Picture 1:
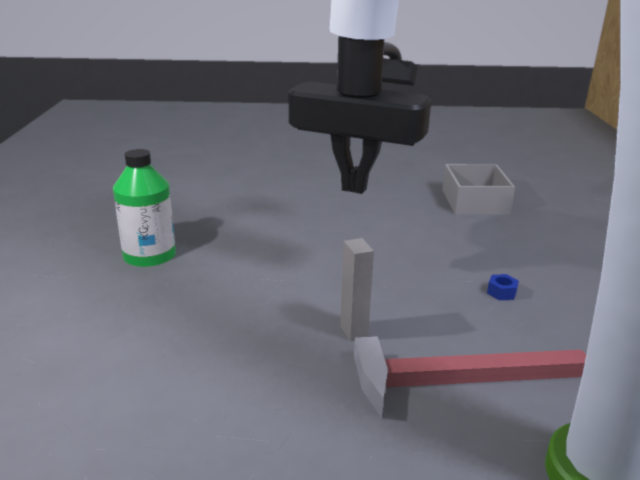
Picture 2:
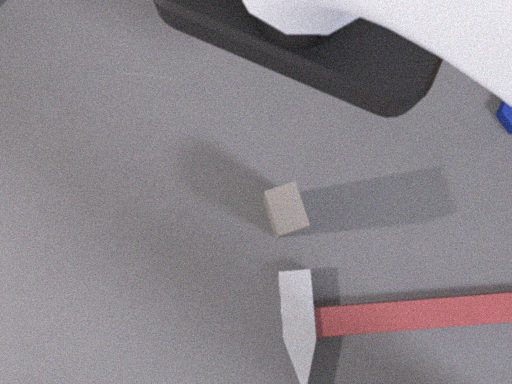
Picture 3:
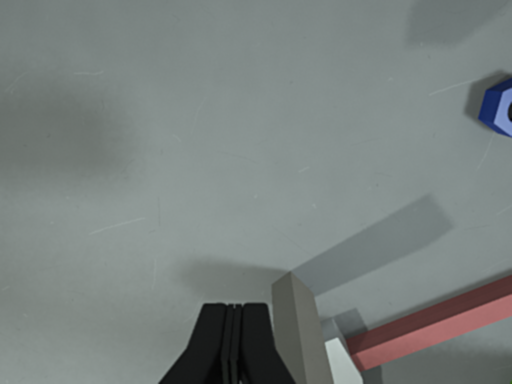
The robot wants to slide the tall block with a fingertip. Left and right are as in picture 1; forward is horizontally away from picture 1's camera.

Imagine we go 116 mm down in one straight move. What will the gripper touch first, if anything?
Nothing
